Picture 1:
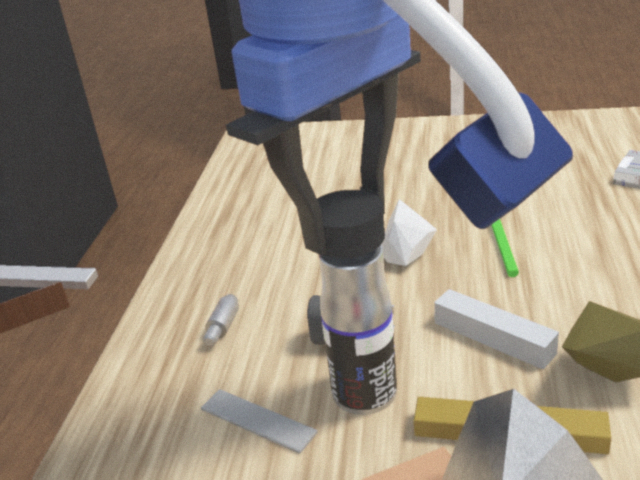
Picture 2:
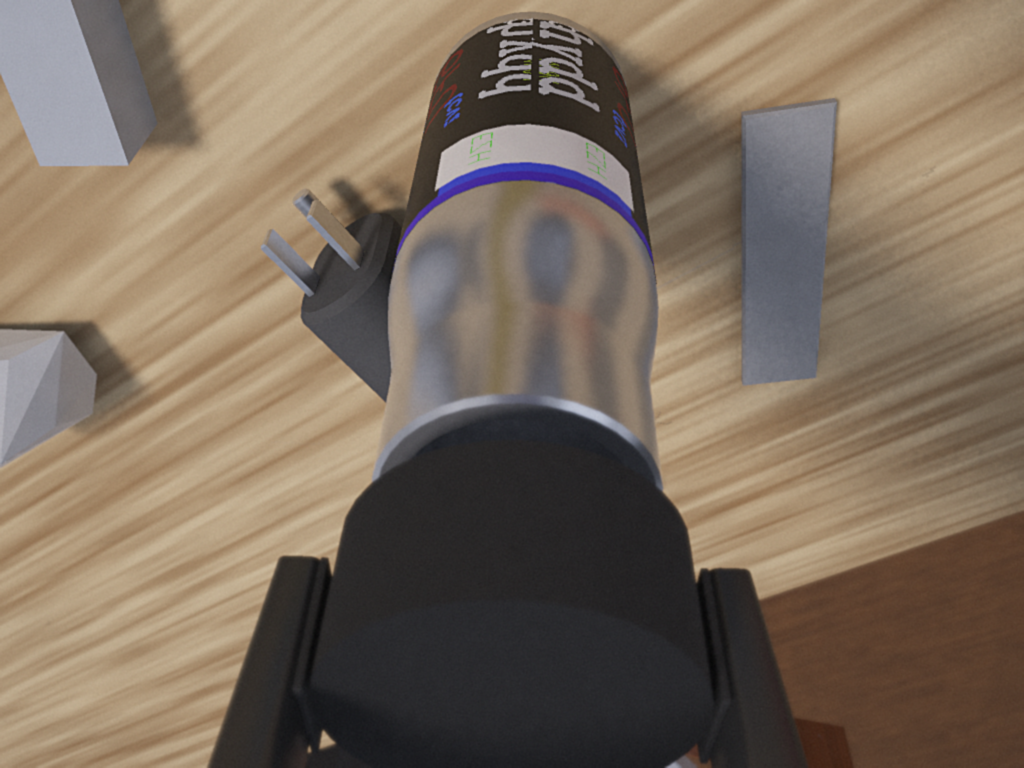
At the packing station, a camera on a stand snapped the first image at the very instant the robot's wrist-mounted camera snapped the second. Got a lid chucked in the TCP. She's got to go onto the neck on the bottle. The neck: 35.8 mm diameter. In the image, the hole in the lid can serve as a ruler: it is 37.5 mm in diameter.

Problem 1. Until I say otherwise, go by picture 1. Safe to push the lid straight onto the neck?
Yes. It's lined up and straight, so slide it straight on.

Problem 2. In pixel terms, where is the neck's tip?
(350, 249)

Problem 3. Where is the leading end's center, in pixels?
(348, 237)

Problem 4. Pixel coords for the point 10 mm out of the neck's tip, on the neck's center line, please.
(348, 234)

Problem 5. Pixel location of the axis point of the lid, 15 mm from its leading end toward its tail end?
(345, 214)

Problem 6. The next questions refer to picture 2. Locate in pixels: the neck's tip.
(516, 504)

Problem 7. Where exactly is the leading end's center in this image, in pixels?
(514, 558)

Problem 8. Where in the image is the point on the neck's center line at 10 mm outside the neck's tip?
(514, 571)

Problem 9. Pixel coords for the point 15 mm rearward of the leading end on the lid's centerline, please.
(511, 675)

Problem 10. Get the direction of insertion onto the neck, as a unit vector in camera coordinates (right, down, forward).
[0.03, -0.68, 0.73]

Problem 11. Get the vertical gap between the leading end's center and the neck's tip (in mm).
7.7 mm

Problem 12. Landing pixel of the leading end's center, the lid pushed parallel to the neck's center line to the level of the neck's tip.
(516, 507)

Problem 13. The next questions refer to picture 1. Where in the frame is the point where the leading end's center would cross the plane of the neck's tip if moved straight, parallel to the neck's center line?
(349, 249)
